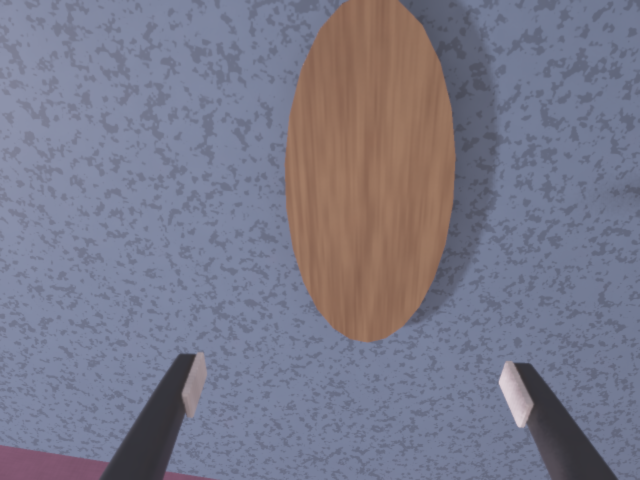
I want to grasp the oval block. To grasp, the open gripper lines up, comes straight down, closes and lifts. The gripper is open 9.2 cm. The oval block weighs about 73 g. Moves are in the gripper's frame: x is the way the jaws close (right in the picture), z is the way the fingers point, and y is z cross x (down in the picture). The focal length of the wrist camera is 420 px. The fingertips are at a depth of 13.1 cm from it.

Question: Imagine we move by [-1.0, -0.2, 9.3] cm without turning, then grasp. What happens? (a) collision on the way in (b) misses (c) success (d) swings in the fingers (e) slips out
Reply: a
